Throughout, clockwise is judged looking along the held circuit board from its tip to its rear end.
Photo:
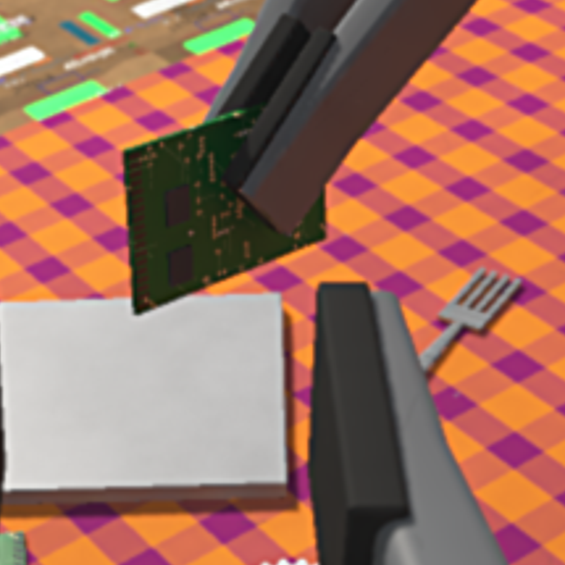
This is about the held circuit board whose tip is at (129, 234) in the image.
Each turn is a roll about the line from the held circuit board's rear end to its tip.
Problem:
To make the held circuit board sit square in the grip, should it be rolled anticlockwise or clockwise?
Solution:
clockwise
